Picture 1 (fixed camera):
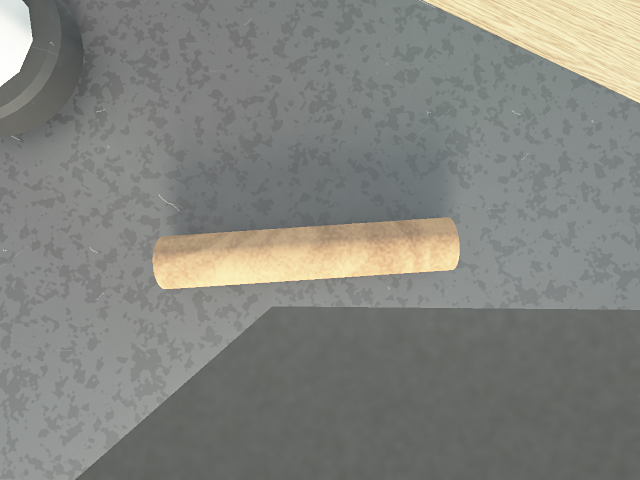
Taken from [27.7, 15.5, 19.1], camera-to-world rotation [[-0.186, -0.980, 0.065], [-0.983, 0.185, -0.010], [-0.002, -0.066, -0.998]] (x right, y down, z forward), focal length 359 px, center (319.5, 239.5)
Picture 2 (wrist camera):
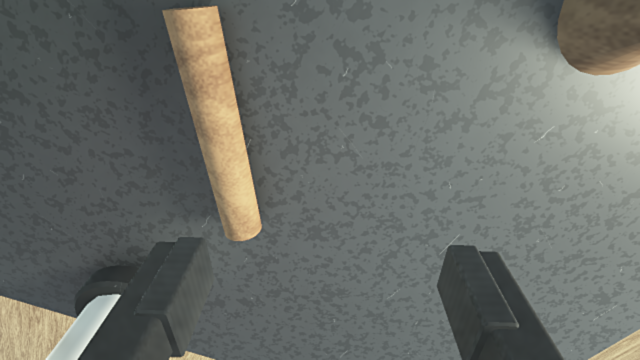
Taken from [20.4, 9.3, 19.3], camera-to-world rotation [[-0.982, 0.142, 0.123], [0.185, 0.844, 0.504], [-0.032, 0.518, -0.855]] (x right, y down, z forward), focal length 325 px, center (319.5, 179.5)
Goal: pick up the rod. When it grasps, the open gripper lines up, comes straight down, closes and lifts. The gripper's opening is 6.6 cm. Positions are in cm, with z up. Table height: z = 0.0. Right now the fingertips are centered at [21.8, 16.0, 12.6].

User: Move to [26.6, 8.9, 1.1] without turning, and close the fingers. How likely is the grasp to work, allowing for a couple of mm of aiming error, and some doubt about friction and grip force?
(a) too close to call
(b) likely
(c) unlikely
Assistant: b

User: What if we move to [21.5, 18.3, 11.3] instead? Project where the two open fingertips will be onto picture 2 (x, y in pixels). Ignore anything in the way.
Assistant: [251, 280] and [438, 286]

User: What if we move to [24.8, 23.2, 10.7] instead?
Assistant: [217, 349] and [360, 354]
